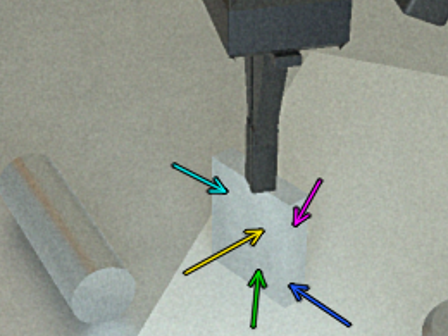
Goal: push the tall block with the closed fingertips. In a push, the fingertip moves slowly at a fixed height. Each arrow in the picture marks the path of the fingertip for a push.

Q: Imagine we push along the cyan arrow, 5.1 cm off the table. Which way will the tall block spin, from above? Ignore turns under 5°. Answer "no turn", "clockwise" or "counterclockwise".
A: no turn
